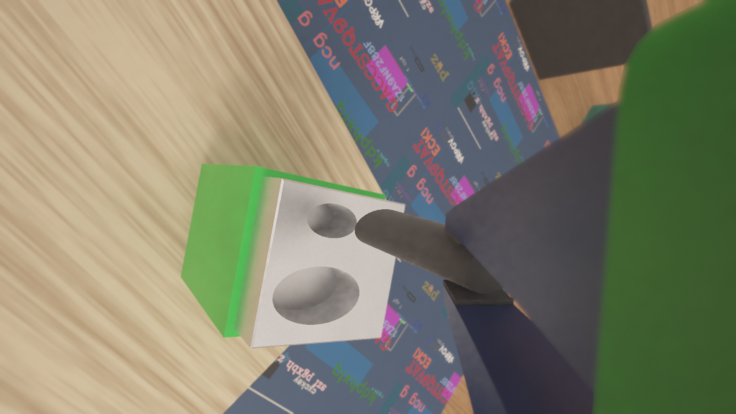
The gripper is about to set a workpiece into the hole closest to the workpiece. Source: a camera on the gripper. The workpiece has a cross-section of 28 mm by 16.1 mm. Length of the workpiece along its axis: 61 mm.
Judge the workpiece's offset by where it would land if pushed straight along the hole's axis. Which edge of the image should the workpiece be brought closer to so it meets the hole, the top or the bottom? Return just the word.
bottom

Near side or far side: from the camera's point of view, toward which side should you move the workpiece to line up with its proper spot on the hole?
Near side

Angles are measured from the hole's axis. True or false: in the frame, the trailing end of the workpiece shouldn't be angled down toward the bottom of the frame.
True

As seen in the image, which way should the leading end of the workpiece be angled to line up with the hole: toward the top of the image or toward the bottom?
bottom

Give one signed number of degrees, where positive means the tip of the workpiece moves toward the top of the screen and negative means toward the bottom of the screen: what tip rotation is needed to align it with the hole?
-4

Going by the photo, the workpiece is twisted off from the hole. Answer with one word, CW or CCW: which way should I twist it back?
CW

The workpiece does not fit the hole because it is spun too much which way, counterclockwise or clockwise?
counterclockwise

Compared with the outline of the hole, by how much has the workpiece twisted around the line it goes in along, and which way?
Anticlockwise, 13°.
